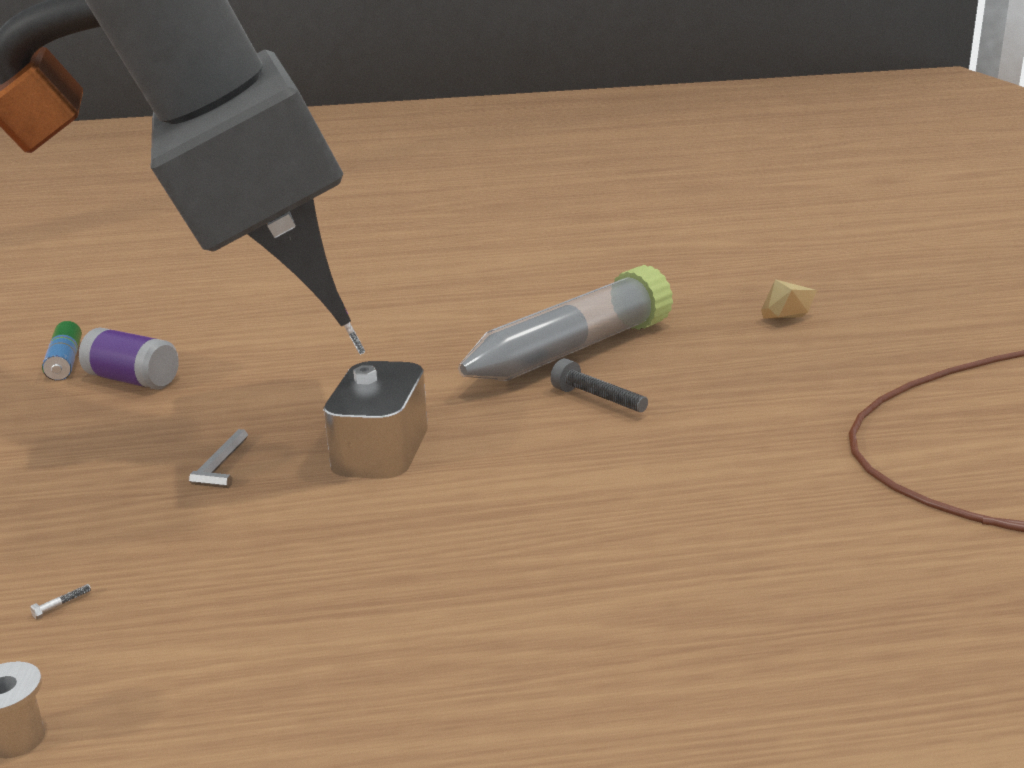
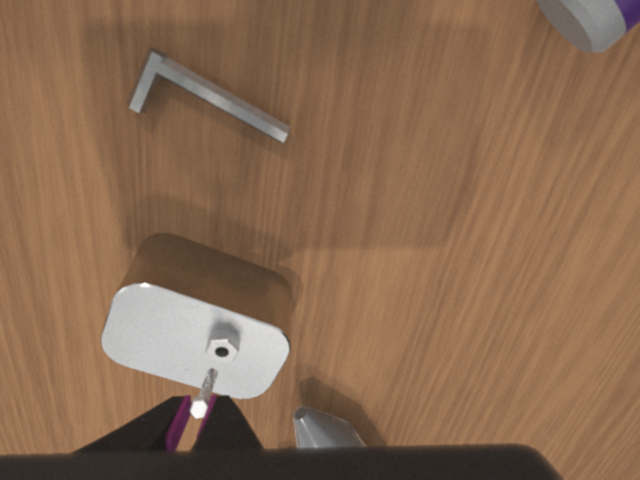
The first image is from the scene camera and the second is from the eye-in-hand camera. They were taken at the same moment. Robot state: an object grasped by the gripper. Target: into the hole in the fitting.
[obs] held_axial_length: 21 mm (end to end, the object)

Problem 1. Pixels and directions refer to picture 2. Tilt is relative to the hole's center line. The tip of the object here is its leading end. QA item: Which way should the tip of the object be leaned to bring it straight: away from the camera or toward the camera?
The tip should be leaned 21° toward the camera.
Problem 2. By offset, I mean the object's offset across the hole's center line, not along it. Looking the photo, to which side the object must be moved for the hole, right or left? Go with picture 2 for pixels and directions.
Right
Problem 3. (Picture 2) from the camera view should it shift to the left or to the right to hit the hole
to the right
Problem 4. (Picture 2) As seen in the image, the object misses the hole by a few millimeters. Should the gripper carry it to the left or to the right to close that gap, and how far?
To the right, 1.5 mm
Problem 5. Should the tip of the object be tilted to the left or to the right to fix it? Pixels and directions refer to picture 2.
The tip should be tilted to the left.
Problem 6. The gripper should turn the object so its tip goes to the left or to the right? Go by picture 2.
So the tip goes to the left.
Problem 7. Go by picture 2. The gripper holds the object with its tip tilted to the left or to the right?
The tip is tilted to the right.
